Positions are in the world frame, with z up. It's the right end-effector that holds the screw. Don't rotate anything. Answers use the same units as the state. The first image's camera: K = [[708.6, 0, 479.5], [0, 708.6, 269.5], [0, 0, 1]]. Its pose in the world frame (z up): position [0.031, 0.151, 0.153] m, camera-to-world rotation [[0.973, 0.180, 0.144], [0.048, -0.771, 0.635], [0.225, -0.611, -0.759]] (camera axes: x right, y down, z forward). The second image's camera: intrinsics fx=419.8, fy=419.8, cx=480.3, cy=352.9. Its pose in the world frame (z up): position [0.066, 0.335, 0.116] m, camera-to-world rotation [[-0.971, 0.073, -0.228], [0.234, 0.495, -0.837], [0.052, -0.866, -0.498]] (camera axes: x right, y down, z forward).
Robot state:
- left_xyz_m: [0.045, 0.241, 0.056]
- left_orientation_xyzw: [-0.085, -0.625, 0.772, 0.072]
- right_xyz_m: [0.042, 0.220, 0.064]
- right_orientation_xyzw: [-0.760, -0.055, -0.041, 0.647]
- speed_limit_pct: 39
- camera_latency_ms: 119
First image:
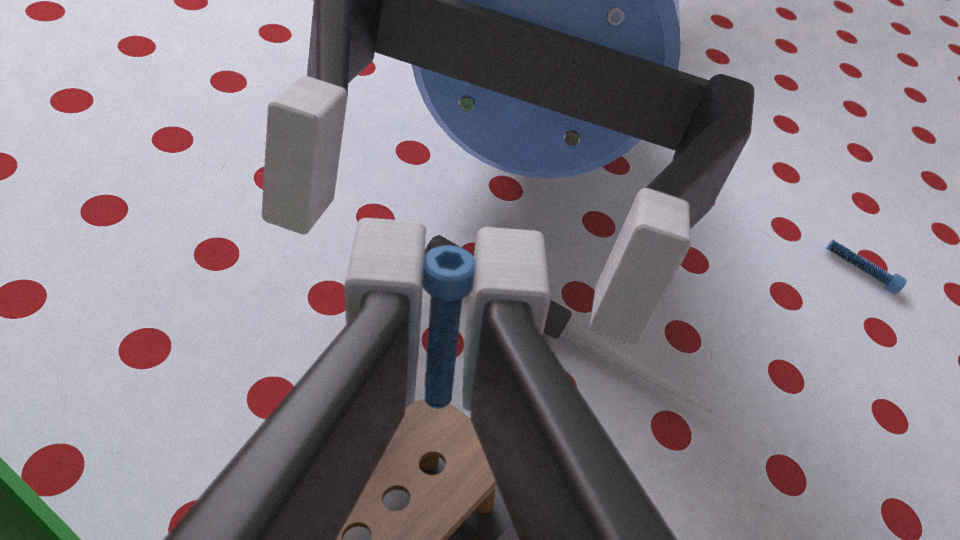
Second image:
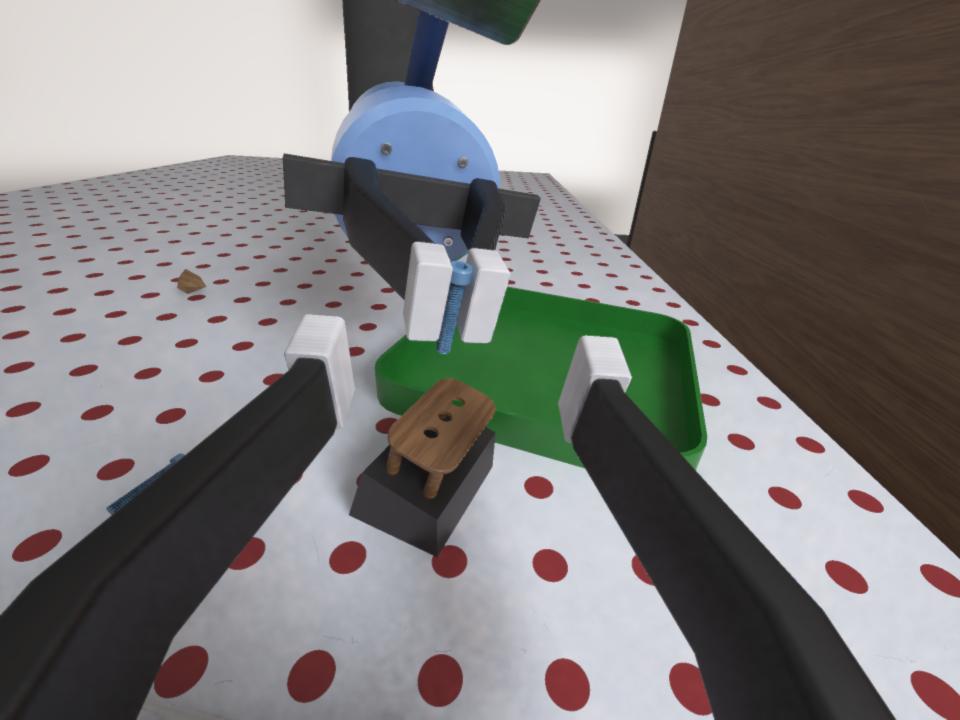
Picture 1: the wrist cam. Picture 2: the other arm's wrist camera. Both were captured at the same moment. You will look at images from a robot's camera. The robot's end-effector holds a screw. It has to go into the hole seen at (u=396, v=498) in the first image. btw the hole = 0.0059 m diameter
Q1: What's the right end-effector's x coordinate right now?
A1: 0.042 m
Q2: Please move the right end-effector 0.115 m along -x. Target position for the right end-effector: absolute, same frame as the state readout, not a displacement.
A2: [-0.073, 0.220, 0.064]
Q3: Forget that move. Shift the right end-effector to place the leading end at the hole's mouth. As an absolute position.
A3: [0.040, 0.214, 0.031]
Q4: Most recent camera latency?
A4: 119 ms
